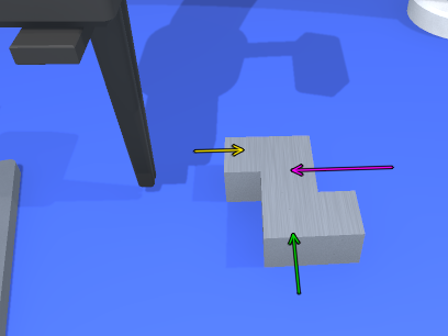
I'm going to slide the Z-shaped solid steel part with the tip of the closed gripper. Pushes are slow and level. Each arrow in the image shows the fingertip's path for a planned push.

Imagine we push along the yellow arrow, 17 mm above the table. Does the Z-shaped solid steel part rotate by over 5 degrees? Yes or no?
Yes
